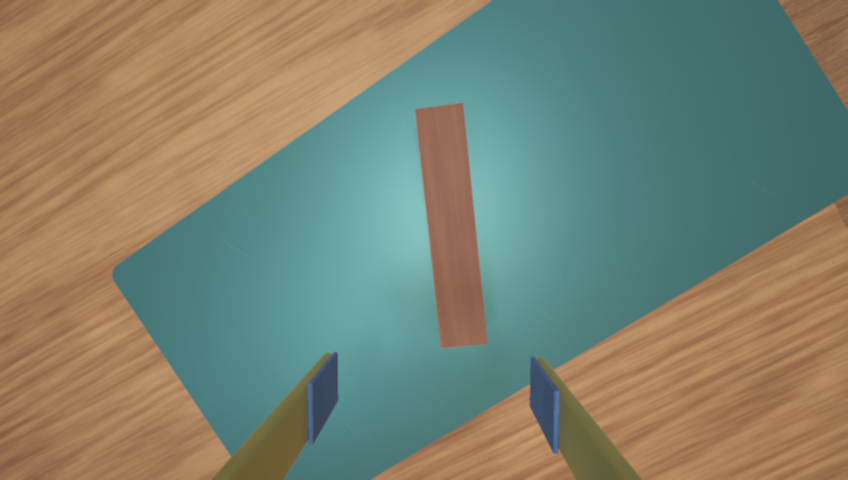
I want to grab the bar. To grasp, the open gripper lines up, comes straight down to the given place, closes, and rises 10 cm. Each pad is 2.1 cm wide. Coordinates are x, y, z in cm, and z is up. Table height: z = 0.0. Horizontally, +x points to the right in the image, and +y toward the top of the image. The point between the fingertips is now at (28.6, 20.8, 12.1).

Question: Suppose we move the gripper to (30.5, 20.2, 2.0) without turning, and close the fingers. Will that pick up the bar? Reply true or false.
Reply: true
